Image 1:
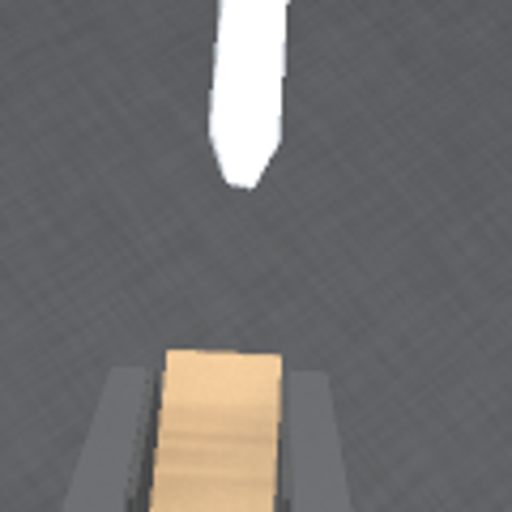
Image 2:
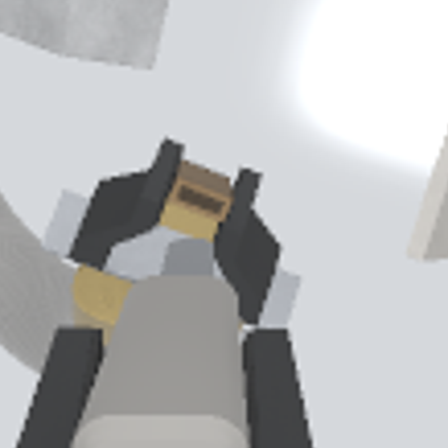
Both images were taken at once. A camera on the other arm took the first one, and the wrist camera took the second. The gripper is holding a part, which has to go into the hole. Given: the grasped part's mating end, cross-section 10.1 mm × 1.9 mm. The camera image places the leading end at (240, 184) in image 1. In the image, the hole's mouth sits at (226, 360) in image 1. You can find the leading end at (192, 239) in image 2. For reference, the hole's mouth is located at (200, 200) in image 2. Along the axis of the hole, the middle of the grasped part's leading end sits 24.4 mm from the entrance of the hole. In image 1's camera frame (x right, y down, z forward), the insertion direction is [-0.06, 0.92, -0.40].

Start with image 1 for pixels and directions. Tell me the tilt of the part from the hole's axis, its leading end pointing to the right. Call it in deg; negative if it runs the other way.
0.5

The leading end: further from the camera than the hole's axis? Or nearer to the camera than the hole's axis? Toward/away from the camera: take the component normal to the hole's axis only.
nearer

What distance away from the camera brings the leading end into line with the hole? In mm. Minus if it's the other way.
5.3

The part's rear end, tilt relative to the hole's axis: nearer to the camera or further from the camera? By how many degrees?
0.0 deg

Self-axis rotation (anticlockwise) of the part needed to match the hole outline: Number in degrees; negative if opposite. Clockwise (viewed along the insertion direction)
-21.1
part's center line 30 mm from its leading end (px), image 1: (252, 15)
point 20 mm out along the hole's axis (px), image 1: (237, 230)
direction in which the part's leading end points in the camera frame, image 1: [-0.06, 0.92, -0.40]
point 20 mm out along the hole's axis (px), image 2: (199, 214)
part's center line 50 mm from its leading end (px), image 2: (184, 295)
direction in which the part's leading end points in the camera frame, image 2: [-0.02, -0.25, 0.97]
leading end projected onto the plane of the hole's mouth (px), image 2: (194, 219)
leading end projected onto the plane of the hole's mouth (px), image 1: (226, 346)
